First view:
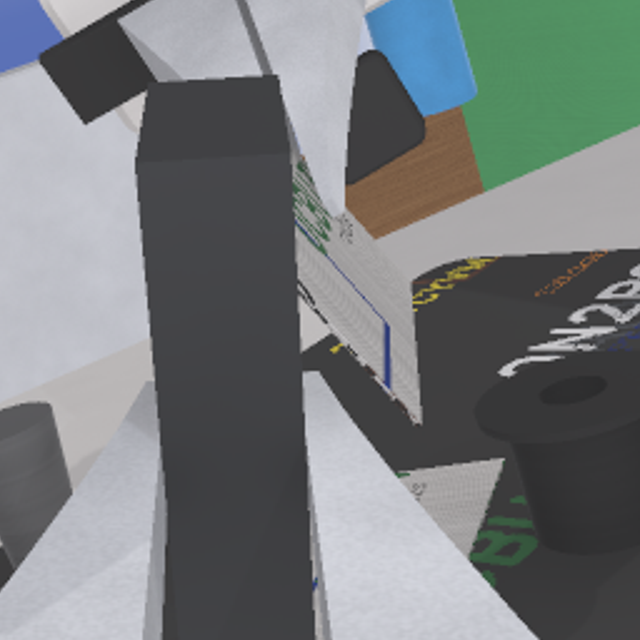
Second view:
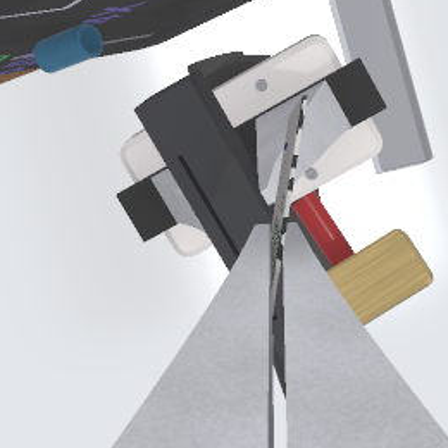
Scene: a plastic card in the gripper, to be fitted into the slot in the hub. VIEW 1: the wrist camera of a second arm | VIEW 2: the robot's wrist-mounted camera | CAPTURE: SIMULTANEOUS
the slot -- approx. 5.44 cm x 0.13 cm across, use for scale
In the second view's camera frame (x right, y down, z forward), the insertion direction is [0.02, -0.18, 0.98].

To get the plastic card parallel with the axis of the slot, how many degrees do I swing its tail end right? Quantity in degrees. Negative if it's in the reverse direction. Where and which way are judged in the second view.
-1
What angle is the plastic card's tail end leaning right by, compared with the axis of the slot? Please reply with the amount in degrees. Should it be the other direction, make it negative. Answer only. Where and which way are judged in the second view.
1
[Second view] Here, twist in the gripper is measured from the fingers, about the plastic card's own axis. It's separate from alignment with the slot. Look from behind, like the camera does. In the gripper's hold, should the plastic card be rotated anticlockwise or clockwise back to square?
It should be rotated anticlockwise by 12 degrees.
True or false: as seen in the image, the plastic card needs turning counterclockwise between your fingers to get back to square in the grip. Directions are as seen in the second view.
True
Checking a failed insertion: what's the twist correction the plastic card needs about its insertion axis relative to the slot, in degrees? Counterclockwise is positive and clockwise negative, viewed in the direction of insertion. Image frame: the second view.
38°
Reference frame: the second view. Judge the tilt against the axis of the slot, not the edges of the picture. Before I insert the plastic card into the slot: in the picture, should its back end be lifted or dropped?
Dropped
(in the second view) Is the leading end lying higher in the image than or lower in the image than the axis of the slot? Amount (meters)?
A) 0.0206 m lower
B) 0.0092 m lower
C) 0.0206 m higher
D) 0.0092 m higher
D
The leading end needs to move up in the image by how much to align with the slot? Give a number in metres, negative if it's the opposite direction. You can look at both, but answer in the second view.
-0.0092
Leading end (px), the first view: (306, 299)
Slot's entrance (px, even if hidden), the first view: (201, 334)
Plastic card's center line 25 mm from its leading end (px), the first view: (313, 259)
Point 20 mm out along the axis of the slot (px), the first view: (202, 281)
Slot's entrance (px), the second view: (228, 238)
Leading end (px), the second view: (274, 217)
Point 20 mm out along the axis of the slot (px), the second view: (224, 257)
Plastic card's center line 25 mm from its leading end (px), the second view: (276, 223)
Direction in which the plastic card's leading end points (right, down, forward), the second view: [0.00, -0.01, 1.00]
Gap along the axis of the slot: 0.0140 m
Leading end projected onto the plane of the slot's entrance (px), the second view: (274, 206)
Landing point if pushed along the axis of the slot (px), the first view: (311, 337)
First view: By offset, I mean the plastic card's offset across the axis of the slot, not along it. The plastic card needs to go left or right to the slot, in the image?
Left
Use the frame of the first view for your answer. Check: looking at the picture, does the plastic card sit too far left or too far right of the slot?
Too far right
